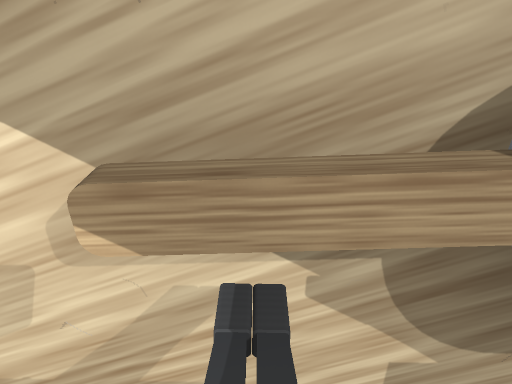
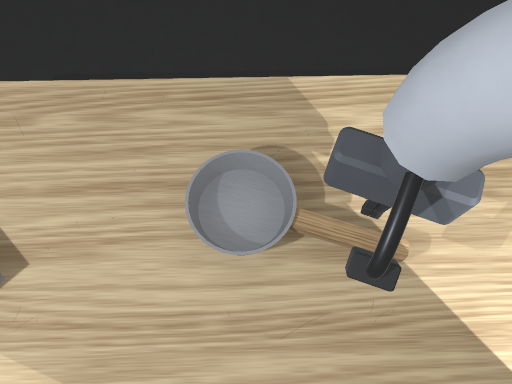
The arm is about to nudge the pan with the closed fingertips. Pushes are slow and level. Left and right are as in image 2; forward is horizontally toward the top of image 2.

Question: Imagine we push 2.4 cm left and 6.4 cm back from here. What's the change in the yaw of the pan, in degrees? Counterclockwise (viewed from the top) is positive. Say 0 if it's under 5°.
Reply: -24
